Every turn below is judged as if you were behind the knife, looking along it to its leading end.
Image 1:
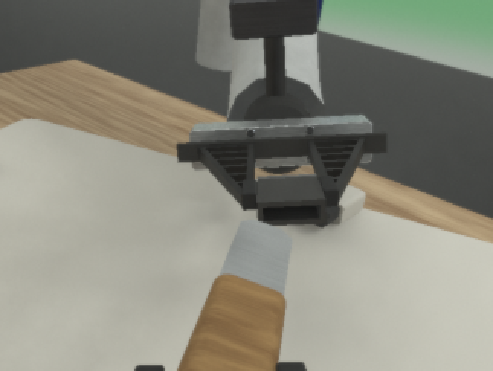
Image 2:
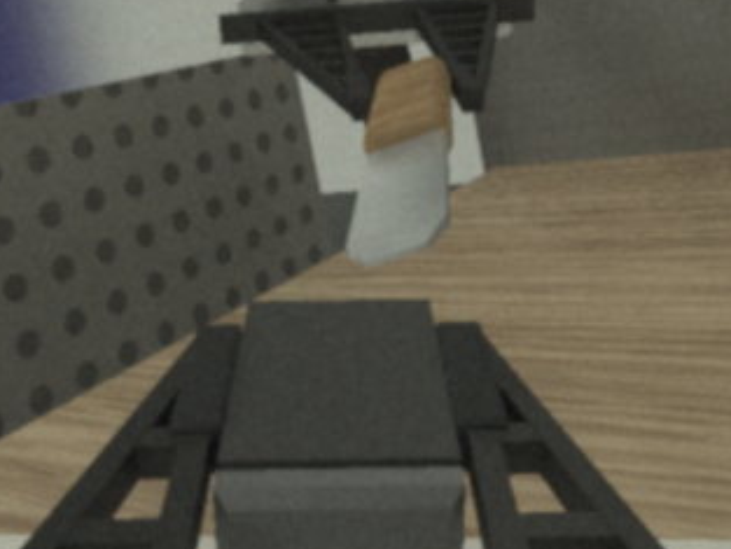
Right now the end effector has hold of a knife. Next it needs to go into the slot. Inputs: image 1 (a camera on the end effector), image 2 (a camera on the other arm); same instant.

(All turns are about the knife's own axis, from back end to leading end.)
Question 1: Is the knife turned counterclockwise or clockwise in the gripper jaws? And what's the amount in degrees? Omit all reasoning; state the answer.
Clockwise, 18°
